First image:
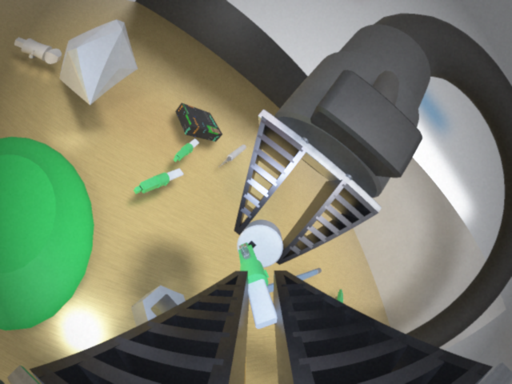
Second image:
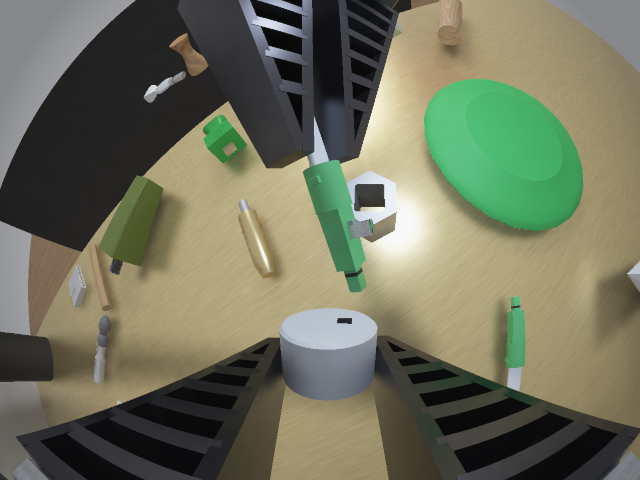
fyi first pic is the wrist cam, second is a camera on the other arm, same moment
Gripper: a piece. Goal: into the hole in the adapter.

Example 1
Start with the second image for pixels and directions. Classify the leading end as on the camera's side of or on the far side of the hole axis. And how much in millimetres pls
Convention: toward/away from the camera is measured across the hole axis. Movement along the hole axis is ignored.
0 mm
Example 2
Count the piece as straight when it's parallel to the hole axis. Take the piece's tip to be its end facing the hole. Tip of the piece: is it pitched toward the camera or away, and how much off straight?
Away, 4°
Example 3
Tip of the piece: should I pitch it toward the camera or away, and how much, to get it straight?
Toward, 4°
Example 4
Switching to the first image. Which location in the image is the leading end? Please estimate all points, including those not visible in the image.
(245, 245)
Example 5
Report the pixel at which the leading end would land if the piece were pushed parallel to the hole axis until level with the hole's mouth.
(247, 240)
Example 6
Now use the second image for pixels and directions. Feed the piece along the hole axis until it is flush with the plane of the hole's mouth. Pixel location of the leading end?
(358, 321)
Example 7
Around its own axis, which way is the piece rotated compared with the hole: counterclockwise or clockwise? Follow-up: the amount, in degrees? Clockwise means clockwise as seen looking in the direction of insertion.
Hard to tell from this view: probably between 54 deg clockwise and 18 deg clockwise. I'd look again from closer, or from another side.
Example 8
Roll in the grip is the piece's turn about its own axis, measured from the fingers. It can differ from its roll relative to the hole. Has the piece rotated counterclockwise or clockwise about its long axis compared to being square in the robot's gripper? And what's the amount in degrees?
Hard to tell from this view: probably between 14 deg counterclockwise and 49 deg counterclockwise. I'd look again from closer, or from another side.
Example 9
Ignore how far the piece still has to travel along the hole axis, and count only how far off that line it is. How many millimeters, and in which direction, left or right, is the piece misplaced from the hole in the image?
4 mm, right
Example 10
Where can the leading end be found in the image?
(358, 289)
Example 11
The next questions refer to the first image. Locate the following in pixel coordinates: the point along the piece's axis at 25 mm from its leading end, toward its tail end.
(252, 272)
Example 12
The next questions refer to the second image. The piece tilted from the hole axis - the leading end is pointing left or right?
right
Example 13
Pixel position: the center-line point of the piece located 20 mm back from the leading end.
(336, 216)
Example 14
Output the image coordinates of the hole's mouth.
(344, 320)
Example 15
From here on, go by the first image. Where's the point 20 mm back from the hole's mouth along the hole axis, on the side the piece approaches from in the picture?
(247, 258)
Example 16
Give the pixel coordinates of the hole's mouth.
(251, 245)
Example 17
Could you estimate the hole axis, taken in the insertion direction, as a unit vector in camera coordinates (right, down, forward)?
[0.08, -0.07, 0.99]
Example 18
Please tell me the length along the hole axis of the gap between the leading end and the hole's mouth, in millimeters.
9
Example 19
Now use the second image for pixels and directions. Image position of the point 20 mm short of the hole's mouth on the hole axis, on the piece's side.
(344, 248)
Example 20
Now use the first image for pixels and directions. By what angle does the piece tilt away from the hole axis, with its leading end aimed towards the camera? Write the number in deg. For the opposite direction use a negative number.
+3
